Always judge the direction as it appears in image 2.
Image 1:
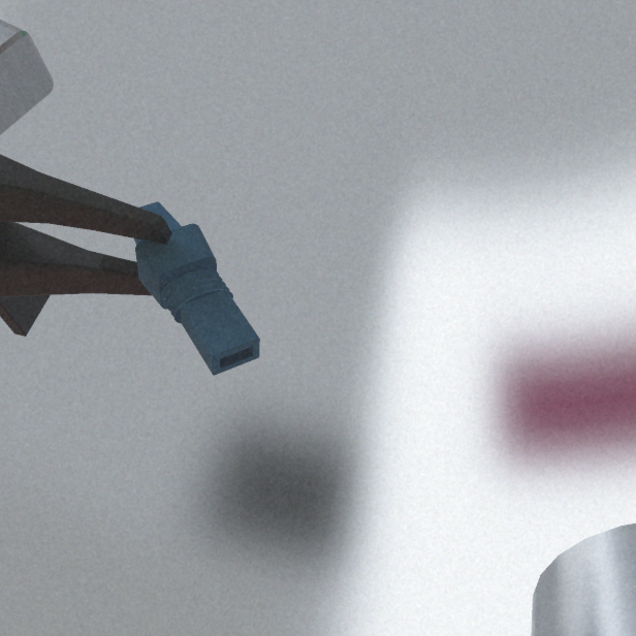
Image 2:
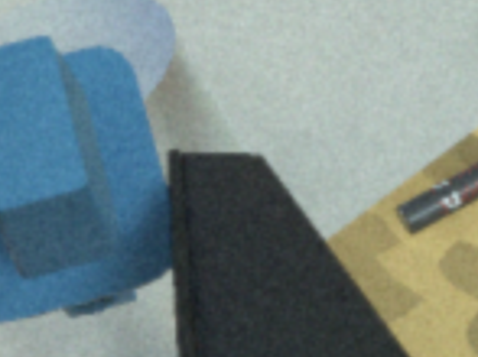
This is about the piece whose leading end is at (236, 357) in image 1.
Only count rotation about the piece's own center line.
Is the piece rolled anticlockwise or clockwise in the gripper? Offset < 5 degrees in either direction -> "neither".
anticlockwise
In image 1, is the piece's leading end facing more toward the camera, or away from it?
toward
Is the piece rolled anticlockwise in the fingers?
yes
